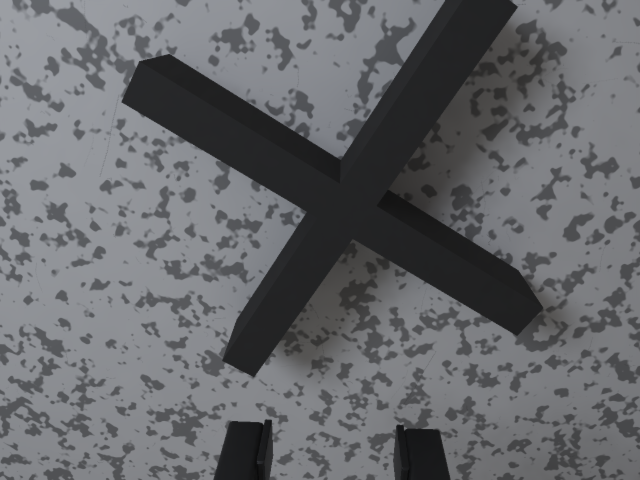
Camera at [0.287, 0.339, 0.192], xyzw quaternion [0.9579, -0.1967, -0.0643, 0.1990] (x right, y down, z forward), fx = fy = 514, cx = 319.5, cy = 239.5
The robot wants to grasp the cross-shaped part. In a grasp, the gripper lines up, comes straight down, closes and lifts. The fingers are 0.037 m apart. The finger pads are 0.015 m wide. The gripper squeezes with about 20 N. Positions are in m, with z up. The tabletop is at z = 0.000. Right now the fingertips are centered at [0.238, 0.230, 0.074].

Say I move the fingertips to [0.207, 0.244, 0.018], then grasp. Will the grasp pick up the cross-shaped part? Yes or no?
Yes

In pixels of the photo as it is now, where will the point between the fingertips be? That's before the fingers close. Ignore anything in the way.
[254, 331]

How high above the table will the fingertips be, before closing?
0.018 m
